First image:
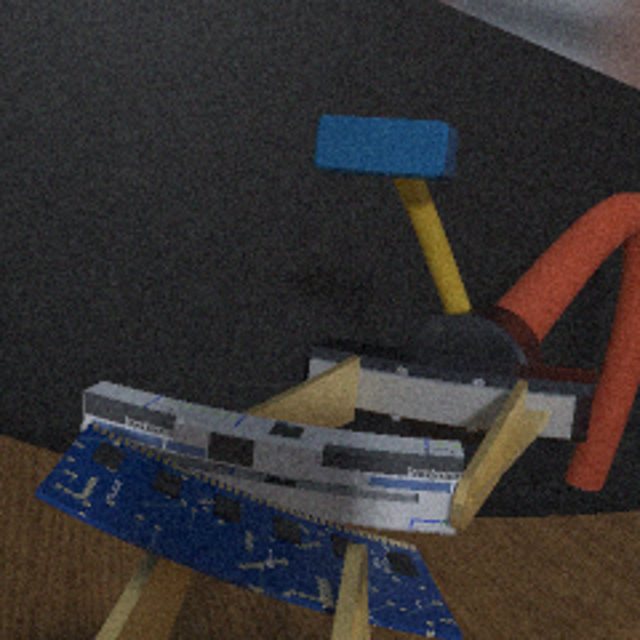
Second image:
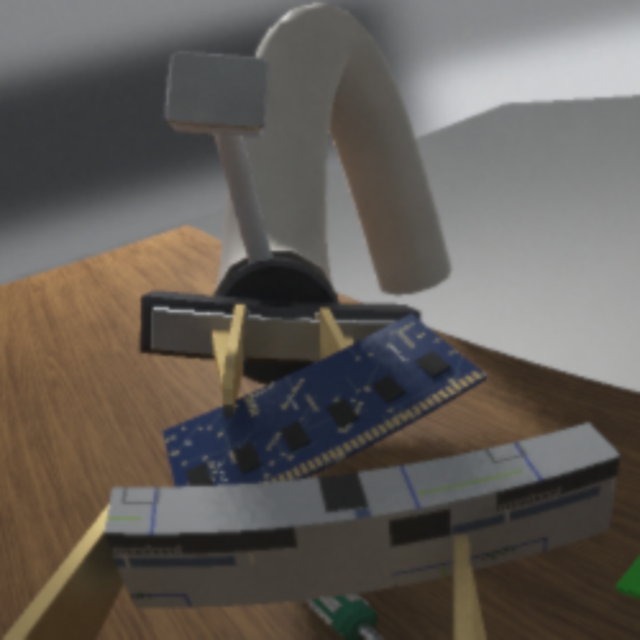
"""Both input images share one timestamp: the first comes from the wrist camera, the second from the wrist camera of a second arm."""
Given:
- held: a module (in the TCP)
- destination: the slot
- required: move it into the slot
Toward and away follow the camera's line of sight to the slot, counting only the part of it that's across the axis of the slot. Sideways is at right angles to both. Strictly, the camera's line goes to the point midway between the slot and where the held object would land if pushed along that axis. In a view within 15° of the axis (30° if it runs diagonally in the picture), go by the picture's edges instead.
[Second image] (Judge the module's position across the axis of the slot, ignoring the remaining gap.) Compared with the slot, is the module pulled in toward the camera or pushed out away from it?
Pulled in
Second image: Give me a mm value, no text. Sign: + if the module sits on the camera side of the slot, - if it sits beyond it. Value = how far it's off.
2
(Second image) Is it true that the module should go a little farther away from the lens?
Yes
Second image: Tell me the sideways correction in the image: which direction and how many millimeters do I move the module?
Right, 3 mm
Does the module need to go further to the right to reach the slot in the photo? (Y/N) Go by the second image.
Y
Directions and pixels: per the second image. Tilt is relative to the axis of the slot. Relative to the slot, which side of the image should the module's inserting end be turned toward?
Left
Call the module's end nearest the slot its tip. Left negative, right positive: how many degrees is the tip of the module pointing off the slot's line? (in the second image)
11°
